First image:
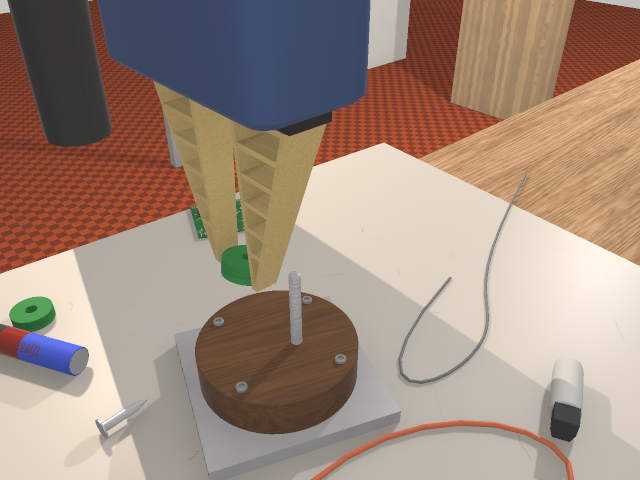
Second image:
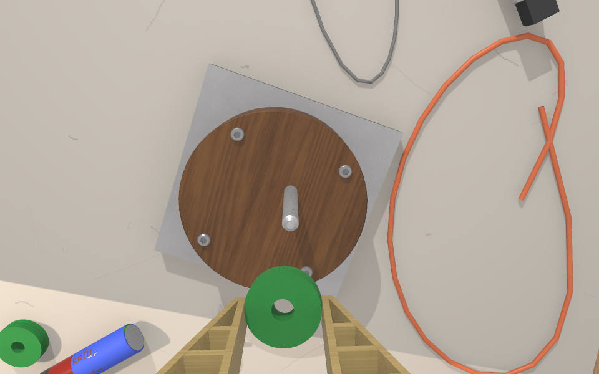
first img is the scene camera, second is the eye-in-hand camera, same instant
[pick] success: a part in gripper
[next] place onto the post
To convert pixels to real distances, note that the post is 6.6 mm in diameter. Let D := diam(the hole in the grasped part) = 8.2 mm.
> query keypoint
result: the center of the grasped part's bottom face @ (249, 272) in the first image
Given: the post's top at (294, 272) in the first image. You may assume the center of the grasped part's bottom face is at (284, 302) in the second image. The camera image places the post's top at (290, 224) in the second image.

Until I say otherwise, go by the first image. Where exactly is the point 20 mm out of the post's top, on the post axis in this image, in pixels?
(293, 241)
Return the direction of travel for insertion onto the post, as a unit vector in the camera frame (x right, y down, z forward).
[0.00, 0.83, 0.56]
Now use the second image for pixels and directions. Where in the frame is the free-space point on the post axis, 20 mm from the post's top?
(290, 243)
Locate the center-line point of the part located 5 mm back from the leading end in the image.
(283, 306)
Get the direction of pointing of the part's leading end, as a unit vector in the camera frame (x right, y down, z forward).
[0.04, -0.07, 1.00]
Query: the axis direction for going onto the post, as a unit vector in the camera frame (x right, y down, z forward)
[-0.02, -0.24, 0.97]
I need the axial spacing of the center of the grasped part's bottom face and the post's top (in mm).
12.0
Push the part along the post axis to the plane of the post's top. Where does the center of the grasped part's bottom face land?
(285, 287)
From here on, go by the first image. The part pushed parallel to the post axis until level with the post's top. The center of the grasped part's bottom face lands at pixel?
(250, 291)
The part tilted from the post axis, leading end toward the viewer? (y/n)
yes
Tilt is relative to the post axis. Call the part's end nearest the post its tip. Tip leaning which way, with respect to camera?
Toward the camera.
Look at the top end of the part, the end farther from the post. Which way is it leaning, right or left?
Right
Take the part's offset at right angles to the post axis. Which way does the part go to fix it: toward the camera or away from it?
Away from the camera, 13.3 mm.
